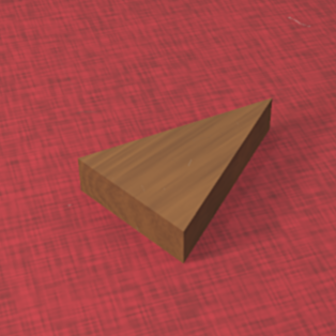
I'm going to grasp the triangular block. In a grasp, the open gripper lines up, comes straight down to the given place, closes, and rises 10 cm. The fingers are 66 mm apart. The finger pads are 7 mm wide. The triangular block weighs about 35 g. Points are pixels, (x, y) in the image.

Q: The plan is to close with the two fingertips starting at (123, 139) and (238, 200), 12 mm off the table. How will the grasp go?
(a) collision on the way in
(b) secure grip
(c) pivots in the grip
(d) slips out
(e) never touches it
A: b
